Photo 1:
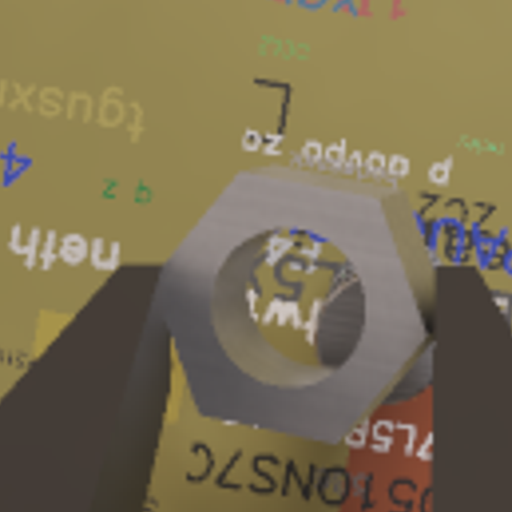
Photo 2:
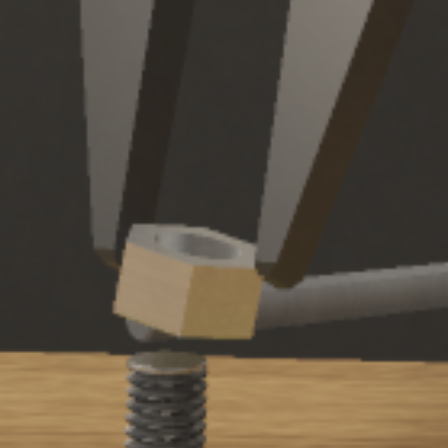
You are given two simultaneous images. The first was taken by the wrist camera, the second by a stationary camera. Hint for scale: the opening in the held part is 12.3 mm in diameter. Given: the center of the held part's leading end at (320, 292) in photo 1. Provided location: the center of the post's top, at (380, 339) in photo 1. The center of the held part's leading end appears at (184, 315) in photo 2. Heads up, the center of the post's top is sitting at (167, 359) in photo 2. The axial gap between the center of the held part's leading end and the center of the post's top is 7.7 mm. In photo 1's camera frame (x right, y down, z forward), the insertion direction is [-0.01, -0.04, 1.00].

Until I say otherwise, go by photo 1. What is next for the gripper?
Swing the held part's tail end 10° right, pivoting on its leading end. Move the held part 5 mm right and 5 mm toward the bottom of the picture. Then push it straight on.
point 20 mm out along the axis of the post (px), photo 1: (369, 379)
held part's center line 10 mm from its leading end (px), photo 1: (288, 307)
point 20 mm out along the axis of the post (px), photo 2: (170, 220)
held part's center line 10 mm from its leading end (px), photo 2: (197, 247)
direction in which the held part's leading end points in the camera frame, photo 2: [-0.19, 0.98, 0.11]
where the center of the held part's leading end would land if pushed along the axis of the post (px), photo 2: (183, 370)
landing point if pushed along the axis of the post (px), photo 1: (327, 280)
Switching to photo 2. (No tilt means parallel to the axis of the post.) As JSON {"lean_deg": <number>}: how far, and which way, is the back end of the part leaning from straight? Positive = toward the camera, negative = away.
{"lean_deg": 5}
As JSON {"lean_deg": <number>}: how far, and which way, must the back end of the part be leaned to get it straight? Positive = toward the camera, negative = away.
{"lean_deg": -5}
